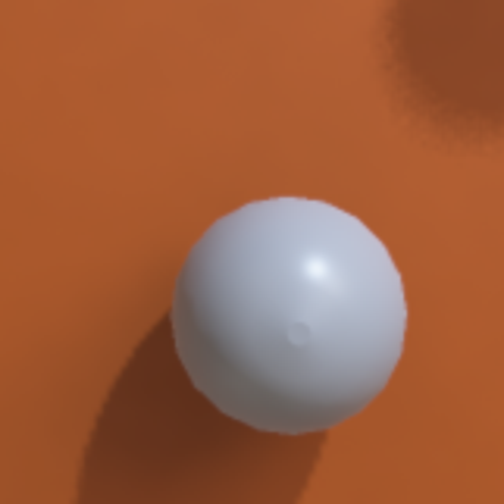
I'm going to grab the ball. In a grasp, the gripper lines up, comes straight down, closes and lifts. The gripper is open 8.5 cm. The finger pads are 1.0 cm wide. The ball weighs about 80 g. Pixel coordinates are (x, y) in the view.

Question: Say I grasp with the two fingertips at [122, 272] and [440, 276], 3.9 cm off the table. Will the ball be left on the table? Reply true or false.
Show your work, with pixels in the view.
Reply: Way in: clear.
The fingers overlap it by 2.4 cm from their tips.
Width at the pads: 5.9 cm
Once gripped, the pads press on it about 15° from head-on.
Weight: about 80 g
Center of mass: [287, 313], 1.2 cm horizontally from the middle of where it's gripped
The pads can hold that.
Answer: false
